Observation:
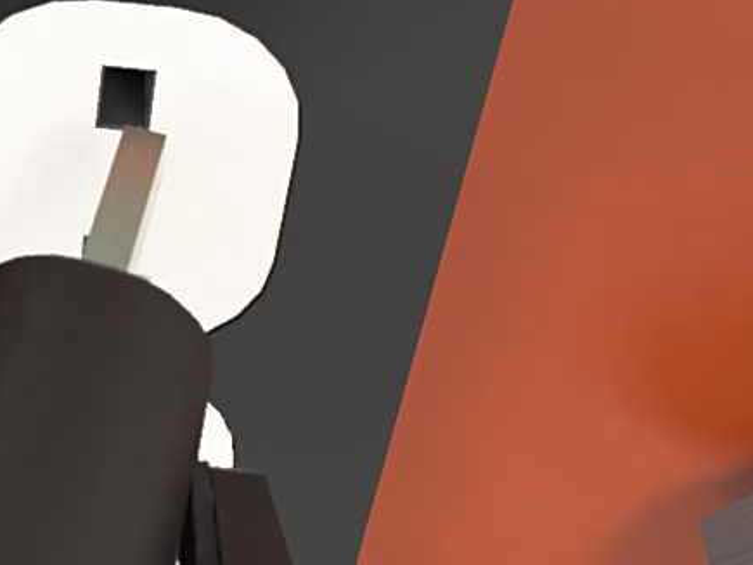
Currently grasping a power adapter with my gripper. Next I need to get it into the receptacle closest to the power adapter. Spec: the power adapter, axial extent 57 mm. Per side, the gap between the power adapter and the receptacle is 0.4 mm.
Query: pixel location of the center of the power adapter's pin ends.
[138, 220]

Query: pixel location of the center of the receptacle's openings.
[115, 185]

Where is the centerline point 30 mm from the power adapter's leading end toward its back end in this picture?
[53, 511]

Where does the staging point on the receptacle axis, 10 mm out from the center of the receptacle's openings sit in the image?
[113, 252]

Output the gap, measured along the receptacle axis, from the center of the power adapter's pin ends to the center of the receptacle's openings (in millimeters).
7 mm

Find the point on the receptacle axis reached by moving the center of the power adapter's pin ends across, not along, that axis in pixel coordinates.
[114, 229]

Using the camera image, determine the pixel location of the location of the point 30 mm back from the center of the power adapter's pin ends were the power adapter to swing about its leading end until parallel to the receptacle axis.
[137, 482]

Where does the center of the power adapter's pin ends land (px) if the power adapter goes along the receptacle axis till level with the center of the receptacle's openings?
[138, 176]

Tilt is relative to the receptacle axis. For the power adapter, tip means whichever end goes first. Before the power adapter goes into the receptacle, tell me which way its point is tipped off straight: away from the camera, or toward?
Toward

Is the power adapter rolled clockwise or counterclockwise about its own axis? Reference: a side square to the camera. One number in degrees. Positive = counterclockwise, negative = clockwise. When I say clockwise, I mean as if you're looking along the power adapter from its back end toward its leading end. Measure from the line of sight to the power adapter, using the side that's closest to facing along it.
7

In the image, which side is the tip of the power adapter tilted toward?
Right

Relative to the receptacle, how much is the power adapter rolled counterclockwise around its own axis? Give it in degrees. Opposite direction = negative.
1

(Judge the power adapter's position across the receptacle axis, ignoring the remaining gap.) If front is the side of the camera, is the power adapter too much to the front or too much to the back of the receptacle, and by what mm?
Too much to the front, 1 mm.

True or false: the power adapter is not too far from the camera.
True
